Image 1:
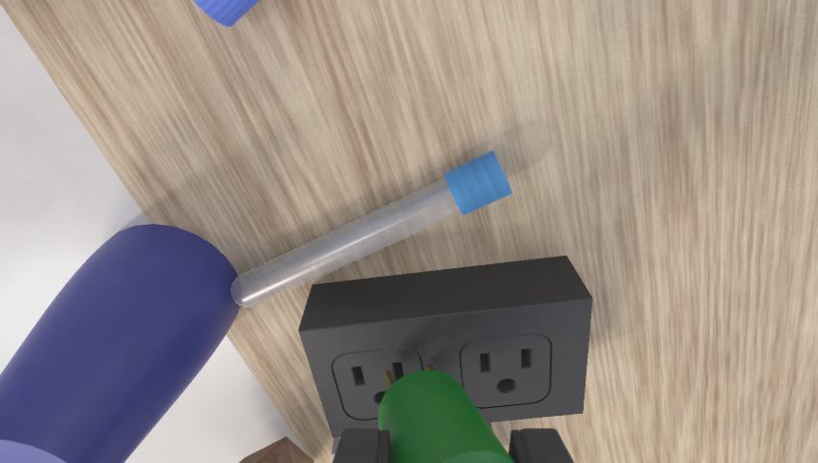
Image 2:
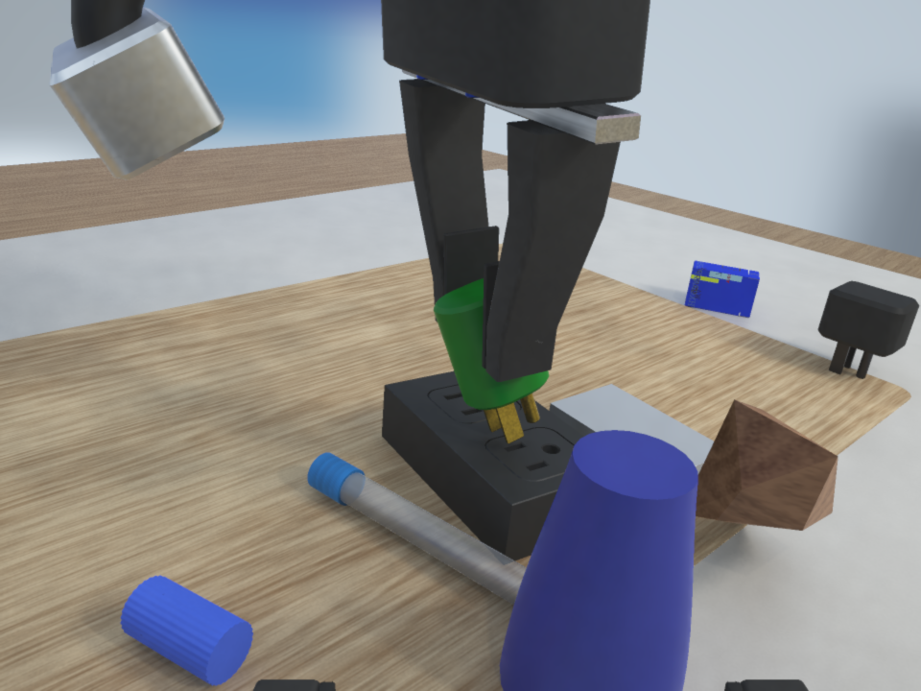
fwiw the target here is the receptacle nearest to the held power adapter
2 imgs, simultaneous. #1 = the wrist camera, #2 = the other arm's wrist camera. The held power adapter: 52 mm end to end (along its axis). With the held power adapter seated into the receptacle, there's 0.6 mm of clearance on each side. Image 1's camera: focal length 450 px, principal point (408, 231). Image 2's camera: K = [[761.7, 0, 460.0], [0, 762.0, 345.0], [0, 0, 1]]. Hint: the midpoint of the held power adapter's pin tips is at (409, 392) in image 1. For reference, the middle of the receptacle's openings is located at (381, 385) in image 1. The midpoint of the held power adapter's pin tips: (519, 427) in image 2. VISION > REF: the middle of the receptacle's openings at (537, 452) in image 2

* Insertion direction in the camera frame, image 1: [-0.01, -0.48, 0.88]
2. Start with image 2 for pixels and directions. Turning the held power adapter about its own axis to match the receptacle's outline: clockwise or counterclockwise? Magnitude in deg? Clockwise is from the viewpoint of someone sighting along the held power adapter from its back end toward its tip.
7 degrees counterclockwise
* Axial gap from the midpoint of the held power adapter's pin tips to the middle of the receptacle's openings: 5.2 mm
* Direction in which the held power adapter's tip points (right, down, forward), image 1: [-0.23, -0.16, 0.96]
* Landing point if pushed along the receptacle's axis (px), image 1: (409, 379)
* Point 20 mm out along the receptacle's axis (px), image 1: (378, 441)
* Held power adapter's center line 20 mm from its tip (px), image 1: (427, 430)
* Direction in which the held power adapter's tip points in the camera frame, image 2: [0.30, 0.89, 0.34]
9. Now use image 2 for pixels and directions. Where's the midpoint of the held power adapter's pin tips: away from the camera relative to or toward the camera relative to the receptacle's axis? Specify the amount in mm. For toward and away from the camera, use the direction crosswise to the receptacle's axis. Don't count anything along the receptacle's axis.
5.9 mm away
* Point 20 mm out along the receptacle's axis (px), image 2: (545, 401)
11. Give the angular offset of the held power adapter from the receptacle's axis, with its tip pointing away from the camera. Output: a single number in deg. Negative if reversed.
0
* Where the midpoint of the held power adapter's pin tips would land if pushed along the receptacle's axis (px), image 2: (517, 440)
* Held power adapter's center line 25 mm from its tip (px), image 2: (499, 364)
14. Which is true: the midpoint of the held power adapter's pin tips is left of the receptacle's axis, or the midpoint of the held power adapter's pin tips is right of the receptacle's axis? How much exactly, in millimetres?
7.4 mm left
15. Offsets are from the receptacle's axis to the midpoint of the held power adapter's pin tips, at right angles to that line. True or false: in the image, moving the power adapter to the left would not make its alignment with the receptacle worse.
False
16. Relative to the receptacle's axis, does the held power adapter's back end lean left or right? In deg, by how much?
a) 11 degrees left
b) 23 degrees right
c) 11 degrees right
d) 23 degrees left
d
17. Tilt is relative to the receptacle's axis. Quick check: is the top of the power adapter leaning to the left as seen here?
Yes.
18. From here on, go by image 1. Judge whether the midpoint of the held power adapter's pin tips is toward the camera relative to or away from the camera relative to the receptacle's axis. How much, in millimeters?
3.1 mm toward
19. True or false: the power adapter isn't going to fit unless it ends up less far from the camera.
False
